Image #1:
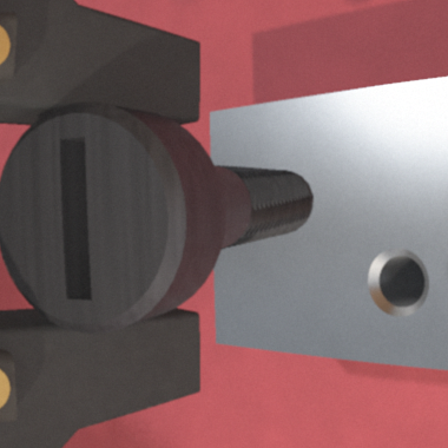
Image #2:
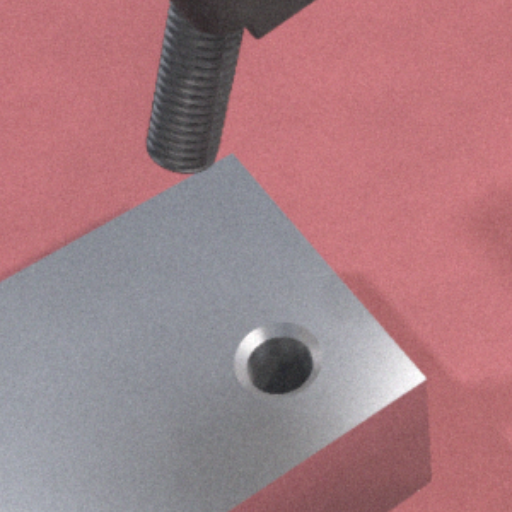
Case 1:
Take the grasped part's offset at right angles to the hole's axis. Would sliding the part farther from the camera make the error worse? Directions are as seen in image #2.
Yes
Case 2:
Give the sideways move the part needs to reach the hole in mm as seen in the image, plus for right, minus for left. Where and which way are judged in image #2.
+7 mm
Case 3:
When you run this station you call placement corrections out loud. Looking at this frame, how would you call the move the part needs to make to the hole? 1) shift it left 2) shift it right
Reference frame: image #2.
2
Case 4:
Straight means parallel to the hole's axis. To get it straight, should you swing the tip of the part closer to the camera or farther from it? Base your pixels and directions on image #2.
farther
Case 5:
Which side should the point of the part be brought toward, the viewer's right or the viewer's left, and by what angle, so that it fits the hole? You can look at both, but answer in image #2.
The viewer's right, 19°
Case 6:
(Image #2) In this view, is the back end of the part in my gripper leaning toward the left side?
No
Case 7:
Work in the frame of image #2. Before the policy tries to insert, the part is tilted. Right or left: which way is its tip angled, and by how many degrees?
Left, 19 degrees
